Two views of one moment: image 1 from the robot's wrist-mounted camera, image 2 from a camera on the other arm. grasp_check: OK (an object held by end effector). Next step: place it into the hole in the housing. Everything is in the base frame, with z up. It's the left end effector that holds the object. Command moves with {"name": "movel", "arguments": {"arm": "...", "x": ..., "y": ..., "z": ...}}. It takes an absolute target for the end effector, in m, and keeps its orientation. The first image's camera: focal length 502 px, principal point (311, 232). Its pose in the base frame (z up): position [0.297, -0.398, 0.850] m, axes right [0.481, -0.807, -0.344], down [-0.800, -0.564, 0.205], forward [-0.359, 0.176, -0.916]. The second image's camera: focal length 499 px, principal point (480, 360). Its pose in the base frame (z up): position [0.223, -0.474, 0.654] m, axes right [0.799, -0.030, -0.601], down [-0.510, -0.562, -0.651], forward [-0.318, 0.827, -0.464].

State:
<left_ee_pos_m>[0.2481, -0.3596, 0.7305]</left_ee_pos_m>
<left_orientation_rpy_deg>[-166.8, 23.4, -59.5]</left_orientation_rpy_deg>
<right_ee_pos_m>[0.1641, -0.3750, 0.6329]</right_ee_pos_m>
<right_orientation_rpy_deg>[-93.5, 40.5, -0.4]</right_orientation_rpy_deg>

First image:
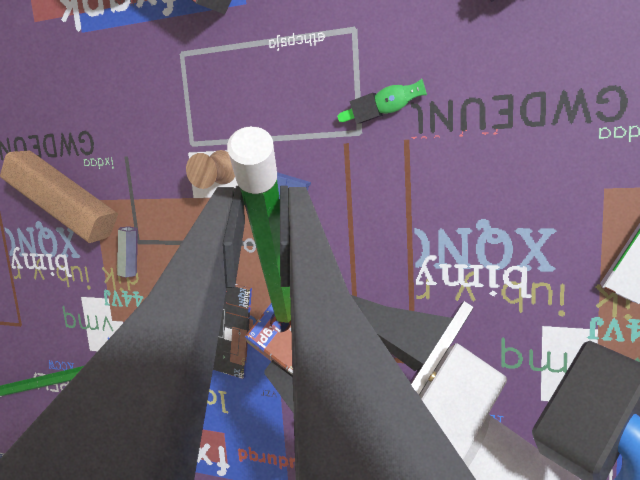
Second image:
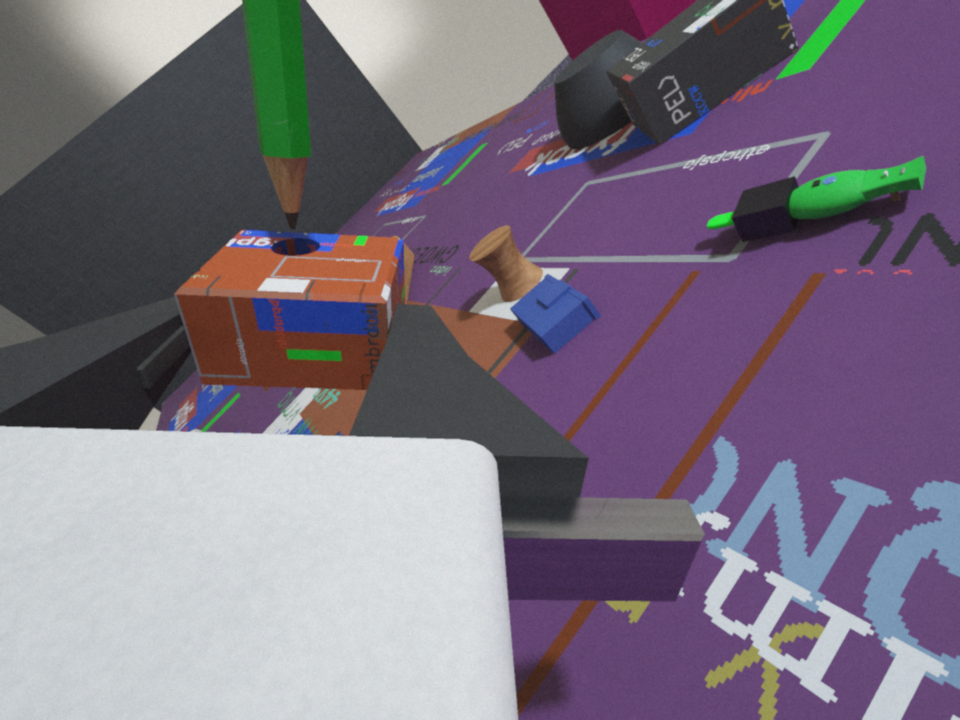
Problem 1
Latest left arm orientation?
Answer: [-166.8, 23.4, -59.5]

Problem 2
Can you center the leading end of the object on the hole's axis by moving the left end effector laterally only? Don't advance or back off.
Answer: {"name": "movel", "arguments": {"arm": "left", "x": 0.2475, "y": -0.3570, "z": 0.7310}}
